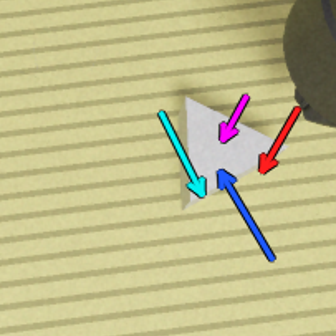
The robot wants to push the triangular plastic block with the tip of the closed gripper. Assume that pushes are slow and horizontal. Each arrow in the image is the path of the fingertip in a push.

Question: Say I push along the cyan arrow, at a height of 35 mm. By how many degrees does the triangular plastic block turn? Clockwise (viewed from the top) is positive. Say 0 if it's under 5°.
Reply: -20
